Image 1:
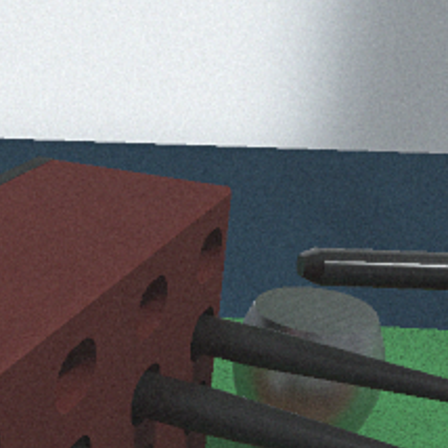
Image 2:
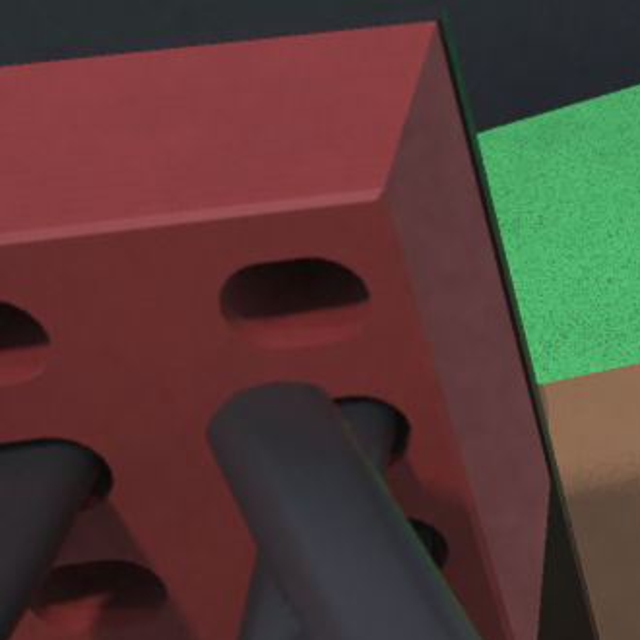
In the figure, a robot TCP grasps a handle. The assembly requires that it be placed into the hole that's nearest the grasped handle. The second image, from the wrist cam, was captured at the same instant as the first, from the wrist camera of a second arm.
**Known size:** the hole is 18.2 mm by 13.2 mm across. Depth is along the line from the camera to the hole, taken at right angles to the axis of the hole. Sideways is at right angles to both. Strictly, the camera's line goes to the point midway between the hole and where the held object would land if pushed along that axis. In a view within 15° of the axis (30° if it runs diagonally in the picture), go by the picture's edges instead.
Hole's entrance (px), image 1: [210, 255]
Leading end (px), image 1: [300, 265]
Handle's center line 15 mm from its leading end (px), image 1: [362, 268]
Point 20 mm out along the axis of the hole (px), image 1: [288, 270]
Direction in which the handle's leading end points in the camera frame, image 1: [-1.00, -0.04, 0.07]
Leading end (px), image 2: [261, 403]
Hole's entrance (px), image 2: [296, 303]
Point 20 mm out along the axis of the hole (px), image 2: [260, 401]
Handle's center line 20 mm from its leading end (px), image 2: [313, 499]
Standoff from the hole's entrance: 22.5 mm
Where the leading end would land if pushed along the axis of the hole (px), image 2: [301, 292]
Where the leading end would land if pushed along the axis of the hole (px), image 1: [211, 249]
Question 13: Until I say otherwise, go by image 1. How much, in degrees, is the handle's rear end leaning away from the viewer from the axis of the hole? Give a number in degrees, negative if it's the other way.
26
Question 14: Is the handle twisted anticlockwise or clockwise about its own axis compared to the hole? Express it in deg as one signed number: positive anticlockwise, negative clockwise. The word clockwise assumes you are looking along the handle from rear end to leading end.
-10
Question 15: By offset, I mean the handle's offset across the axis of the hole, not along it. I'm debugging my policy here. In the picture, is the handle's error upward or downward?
Upward
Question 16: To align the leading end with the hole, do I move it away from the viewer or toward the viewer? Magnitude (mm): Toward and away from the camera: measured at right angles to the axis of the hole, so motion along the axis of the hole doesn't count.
0.5 mm toward
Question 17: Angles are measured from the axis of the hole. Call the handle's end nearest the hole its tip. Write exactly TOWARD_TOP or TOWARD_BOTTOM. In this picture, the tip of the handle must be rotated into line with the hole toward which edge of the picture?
TOWARD_TOP
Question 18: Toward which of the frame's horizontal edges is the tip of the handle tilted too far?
Toward the bottom edge
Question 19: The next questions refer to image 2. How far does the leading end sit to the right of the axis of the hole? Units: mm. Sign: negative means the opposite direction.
0.1
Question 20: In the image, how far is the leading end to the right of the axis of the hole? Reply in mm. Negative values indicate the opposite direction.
0.1
